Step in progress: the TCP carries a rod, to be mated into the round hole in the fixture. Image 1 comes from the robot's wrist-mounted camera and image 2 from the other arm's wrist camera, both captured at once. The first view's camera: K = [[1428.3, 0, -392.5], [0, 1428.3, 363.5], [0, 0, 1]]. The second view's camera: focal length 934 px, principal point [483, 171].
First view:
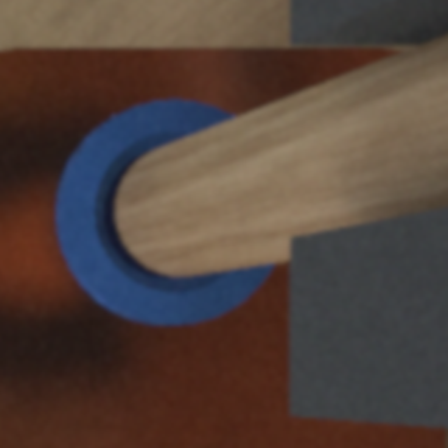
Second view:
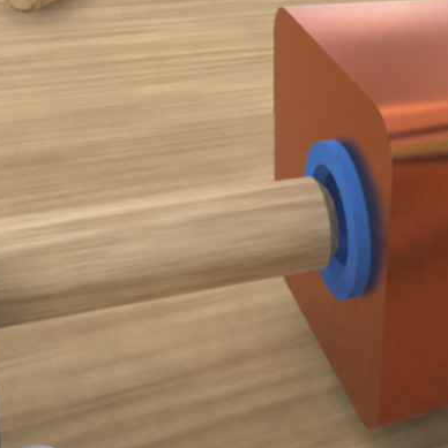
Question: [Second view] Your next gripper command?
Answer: It's lined up and straight, so push it straight in.
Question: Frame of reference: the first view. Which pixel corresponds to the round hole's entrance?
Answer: [174, 212]
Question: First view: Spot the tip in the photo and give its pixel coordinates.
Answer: [174, 212]
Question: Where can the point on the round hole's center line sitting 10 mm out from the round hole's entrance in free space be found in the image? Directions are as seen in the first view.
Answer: [220, 199]
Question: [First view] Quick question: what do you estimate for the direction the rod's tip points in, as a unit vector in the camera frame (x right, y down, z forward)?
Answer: [0.00, 0.00, 1.00]
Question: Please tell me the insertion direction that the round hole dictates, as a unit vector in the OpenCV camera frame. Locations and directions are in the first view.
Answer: [0.00, 0.00, 1.00]
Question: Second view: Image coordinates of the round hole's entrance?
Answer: [328, 221]
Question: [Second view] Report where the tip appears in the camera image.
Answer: [327, 220]
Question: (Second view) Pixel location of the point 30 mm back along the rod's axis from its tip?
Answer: [82, 260]
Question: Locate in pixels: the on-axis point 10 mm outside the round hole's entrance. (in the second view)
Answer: [252, 233]
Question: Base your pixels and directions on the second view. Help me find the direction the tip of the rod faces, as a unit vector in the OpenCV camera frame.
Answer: [0.89, -0.13, 0.45]
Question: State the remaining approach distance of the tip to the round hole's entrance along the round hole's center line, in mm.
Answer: 0.2 mm
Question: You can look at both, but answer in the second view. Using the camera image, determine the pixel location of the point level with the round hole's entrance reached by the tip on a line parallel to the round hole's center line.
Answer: [328, 220]
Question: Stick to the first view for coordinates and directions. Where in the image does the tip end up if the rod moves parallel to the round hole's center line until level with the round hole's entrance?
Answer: [174, 212]
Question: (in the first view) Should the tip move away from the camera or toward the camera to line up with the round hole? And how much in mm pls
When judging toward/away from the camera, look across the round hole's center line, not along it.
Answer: Away, 0.1 mm
